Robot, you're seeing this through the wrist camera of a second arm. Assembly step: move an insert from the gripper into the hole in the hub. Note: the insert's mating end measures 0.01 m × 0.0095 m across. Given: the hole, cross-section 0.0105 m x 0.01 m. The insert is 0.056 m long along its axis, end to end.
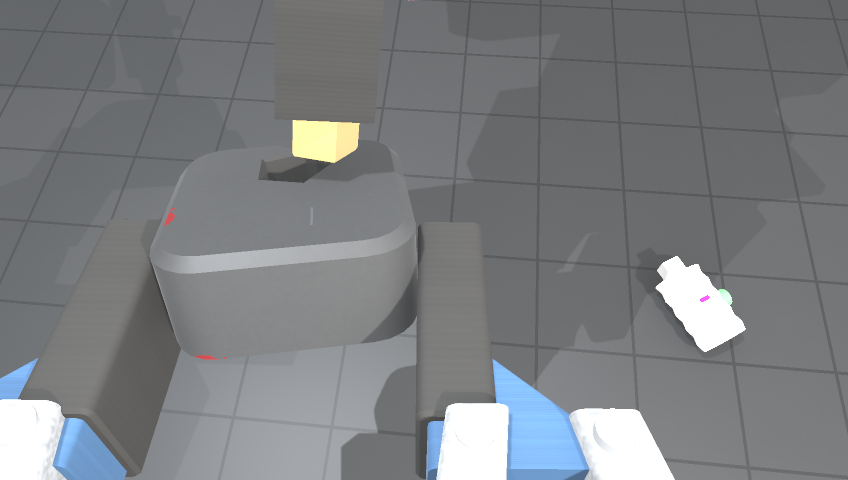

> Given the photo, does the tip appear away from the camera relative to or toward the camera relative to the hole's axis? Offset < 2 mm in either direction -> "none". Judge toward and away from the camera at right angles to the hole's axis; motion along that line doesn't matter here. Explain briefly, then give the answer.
Tip at (321, 148), hole at (292, 166)
Gap along the axis ≈ 4.2 mm
Pushed straight in, it lands at (325, 173)
Its miss has a component of 11.4 px toward the camera
Scale that way ≈ 2.92 px/mm
Offset = 11.4 / 2.92 = 3.9 mm
So: toward
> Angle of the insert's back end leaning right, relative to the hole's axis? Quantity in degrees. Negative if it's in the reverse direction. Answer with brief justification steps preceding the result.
Tip at (321, 148)
10 mm back along its center line: (324, 82)
If it were straight, that would be at (313, 82)
The difference has a component of 10.5 px right
At about 7.25 px/mm, that's 10.5 / 7.25 = 1.4 mm
Its back end leans asin(1.4 / 10) = 8° that way, so its tip points left
So: 8
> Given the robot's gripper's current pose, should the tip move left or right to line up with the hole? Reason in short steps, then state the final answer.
Tip at (321, 148), hole at (292, 166)
Gap along the axis ≈ 4.2 mm
Pushed straight in, it lands at (325, 173)
Its miss has a component of 31.3 px right
Scale that way ≈ 6.61 px/mm
Offset = 31.3 / 6.61 = 4.7 mm
So: left
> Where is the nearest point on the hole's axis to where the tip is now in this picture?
(288, 141)
